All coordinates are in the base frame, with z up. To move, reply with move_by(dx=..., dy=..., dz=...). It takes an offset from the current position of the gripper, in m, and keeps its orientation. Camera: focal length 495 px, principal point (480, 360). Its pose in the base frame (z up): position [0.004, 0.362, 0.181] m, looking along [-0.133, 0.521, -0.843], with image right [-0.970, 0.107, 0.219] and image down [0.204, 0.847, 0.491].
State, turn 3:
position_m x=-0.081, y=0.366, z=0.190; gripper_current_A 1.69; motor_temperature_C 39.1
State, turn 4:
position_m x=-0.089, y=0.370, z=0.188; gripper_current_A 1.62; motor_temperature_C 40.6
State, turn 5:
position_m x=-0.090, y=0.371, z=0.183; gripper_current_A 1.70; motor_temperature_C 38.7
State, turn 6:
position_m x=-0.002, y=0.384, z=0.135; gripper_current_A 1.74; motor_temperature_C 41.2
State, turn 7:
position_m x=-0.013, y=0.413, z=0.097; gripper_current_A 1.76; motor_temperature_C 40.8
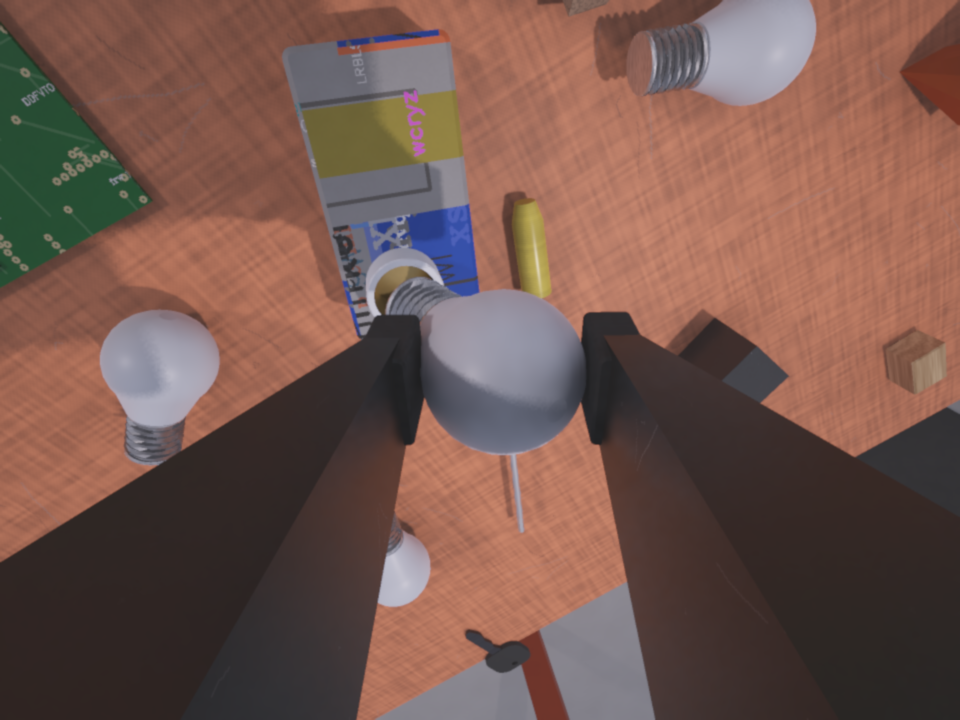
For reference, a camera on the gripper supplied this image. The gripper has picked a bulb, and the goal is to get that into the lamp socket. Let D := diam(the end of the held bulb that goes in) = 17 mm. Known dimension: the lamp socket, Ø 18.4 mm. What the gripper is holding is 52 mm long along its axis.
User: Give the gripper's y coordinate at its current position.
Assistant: 0.413 m
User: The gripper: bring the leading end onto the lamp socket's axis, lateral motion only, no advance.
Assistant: move_by(dx=0.001, dy=0.005, dz=0.000)
